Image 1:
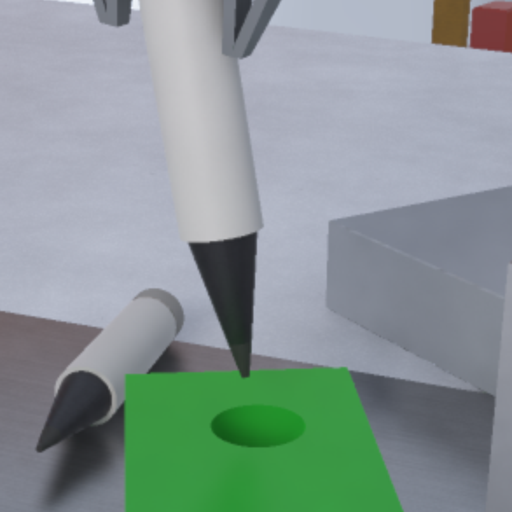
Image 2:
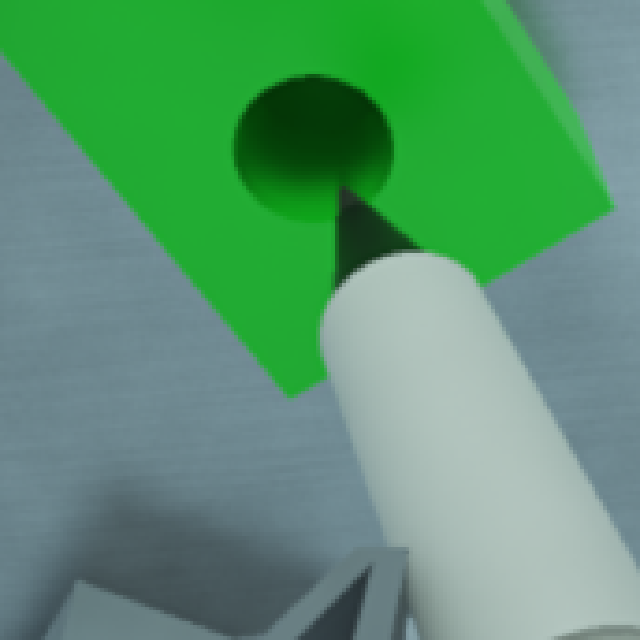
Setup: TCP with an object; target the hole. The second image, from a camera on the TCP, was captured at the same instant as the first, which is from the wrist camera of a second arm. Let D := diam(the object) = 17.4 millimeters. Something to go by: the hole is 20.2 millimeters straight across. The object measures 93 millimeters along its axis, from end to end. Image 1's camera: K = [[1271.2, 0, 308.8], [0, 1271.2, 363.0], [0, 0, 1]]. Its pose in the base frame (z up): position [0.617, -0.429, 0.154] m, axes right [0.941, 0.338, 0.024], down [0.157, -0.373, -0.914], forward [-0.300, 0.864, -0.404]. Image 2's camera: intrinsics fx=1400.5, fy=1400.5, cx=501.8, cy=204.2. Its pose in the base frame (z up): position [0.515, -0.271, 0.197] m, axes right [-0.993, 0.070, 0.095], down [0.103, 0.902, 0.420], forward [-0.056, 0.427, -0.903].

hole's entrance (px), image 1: [258, 425]
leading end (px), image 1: [245, 376]
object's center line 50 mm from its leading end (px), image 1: [206, 140]
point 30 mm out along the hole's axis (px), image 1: [259, 293]
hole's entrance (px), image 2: [314, 150]
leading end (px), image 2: [344, 193]
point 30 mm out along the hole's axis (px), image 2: [306, 259]
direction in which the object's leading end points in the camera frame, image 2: [-0.29, -0.45, 0.85]
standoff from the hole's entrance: 10.0 mm
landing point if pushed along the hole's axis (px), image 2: [344, 160]
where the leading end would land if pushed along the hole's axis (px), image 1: [245, 419]
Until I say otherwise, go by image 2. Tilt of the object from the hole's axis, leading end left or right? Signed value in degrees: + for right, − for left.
-12
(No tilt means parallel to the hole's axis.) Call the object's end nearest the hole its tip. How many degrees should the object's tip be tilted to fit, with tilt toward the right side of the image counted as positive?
12°
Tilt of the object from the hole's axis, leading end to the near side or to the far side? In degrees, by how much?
near side, 2°
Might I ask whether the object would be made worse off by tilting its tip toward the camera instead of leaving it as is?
Yes
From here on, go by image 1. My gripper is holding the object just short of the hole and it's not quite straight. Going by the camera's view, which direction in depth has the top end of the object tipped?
Away from the camera
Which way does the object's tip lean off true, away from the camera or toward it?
Toward
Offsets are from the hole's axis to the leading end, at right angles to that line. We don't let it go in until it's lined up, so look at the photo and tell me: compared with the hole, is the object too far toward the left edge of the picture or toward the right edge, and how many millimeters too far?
Toward the left edge, 2.7 mm
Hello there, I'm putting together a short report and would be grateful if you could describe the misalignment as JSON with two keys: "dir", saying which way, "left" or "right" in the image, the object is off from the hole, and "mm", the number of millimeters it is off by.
{"dir": "left", "mm": 2.7}
